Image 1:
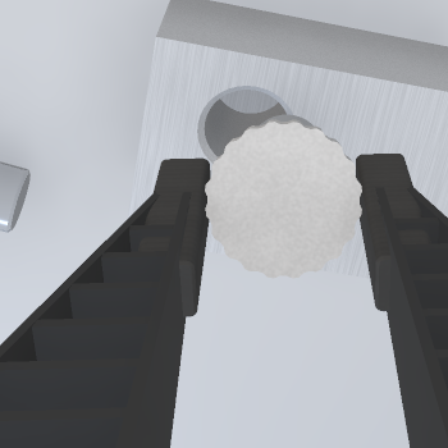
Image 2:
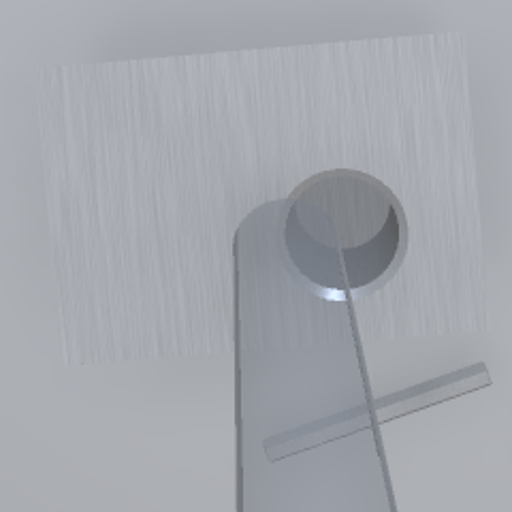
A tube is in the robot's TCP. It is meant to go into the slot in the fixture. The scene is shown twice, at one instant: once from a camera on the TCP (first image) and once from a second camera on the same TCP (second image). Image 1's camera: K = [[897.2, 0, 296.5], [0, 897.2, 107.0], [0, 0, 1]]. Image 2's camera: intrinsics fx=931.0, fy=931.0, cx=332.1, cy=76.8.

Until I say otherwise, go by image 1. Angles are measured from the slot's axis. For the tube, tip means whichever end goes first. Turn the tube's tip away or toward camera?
toward

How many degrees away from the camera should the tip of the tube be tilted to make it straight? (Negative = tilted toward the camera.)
-21°

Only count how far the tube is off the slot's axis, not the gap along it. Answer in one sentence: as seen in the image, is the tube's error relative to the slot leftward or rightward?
Its error is rightward.

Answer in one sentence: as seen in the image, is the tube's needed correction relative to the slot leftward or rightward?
Its needed correction is leftward.

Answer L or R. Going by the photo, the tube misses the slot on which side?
R

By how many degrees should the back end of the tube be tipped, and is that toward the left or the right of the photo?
2°, toward the right.

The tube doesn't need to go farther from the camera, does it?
No, it doesn't.
